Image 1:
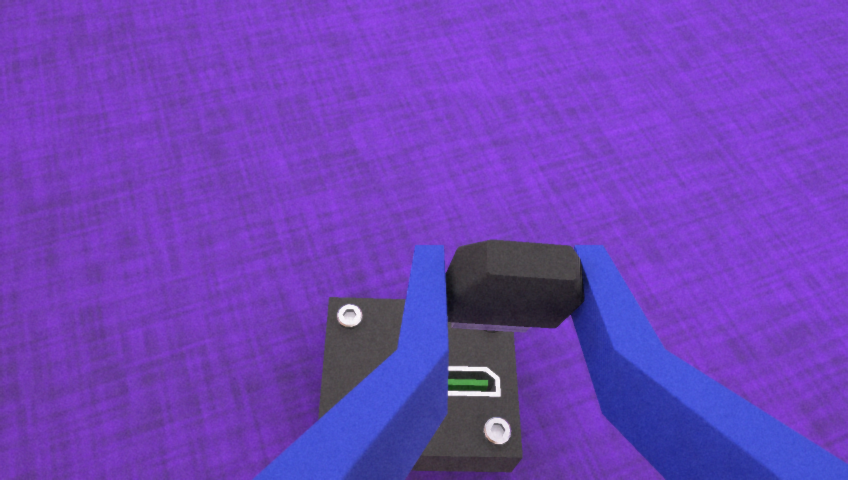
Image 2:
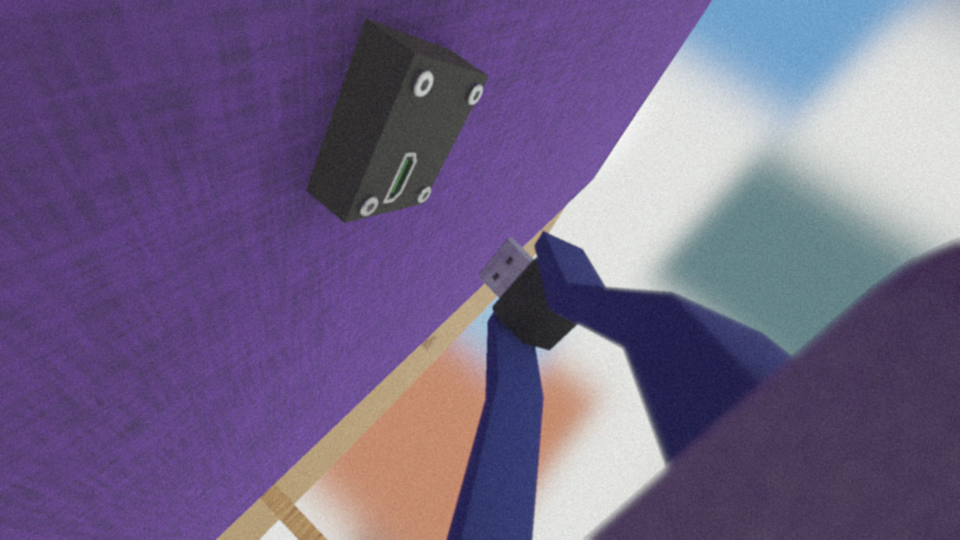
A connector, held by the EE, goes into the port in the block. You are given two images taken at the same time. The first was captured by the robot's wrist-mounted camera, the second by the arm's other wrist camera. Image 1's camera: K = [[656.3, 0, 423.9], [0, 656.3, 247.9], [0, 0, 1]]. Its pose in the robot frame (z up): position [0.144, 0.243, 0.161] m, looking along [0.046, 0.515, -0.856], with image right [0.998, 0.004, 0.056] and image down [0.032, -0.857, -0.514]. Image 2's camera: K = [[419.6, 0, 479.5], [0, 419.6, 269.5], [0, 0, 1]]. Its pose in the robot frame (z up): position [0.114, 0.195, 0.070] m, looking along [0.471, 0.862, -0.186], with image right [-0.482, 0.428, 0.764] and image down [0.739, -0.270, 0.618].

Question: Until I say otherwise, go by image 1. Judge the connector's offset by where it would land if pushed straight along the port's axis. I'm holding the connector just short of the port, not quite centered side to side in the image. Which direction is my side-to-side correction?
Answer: Leftward.
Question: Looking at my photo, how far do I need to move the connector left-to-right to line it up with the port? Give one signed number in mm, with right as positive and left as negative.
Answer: -0.7 mm
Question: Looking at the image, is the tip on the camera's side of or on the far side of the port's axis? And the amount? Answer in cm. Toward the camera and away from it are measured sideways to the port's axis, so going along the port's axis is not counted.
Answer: camera's side, 0.02 cm
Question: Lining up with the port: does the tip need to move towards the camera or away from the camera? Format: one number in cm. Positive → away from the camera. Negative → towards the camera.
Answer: +0.02
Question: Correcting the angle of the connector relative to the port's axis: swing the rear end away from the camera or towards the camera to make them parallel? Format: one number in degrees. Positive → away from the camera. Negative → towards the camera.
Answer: +4
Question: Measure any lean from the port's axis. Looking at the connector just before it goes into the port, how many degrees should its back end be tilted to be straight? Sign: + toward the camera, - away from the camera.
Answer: -4°
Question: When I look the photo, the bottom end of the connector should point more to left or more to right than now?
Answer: right
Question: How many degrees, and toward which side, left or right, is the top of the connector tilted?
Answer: 7 degrees, right
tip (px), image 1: [488, 319]
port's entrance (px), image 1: [464, 381]
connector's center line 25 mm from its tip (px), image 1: [526, 266]
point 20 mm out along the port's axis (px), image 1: [475, 348]
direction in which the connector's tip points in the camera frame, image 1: [-0.15, 0.42, 0.90]
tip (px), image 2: [495, 255]
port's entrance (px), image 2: [401, 178]
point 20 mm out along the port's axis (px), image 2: [454, 220]
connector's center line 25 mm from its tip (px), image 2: [562, 324]
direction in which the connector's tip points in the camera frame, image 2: [-0.67, -0.71, 0.23]
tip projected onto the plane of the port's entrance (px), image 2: [399, 179]
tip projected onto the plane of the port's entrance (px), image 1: [467, 382]
